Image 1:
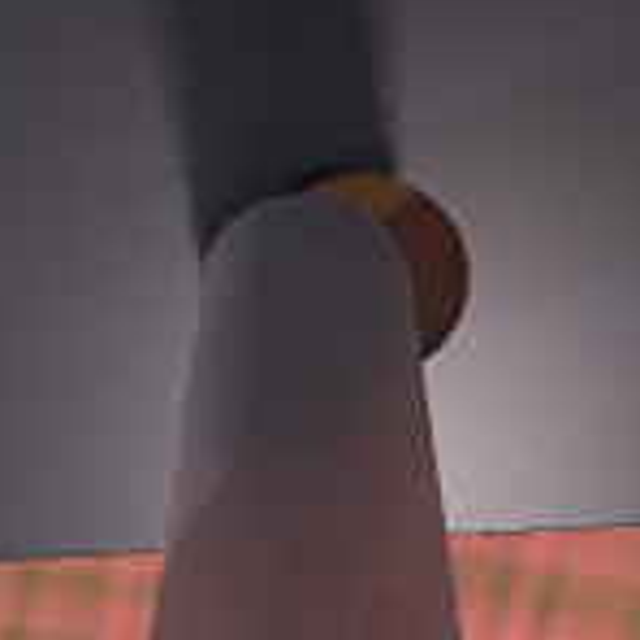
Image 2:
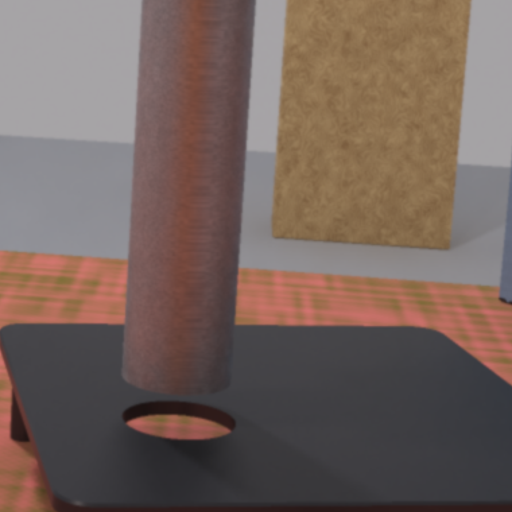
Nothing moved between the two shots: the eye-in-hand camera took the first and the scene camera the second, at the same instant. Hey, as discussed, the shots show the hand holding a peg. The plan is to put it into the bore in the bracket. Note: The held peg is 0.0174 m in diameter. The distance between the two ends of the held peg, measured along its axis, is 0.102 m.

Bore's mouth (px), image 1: (363, 279)
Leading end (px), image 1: (305, 297)
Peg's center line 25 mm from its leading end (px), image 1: (305, 399)
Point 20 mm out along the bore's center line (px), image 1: (369, 354)
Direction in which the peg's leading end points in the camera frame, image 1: [0.00, -0.35, 0.94]
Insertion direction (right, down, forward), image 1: [0.00, -0.35, 0.94]
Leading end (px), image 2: (176, 377)
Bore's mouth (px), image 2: (178, 419)
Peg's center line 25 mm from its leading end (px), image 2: (185, 224)
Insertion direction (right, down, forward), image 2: [-0.04, 0.99, 0.16]
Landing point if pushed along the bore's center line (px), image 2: (174, 409)
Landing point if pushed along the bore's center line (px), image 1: (305, 278)
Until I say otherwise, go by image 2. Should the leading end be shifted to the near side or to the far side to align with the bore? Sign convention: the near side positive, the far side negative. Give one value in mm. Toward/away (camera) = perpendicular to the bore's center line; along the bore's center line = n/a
4.8
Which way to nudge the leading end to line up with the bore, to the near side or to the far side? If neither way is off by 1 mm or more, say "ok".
Near side
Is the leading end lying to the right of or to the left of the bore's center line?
Left
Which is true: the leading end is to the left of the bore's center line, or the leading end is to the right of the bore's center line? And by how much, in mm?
0.8 mm left
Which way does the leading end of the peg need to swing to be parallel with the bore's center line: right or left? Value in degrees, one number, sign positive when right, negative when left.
0.0
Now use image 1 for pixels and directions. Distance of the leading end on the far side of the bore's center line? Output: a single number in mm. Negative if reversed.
-0.3
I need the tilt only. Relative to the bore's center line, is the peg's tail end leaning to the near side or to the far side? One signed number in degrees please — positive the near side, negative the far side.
0.0
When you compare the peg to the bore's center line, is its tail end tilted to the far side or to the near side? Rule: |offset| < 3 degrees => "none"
none
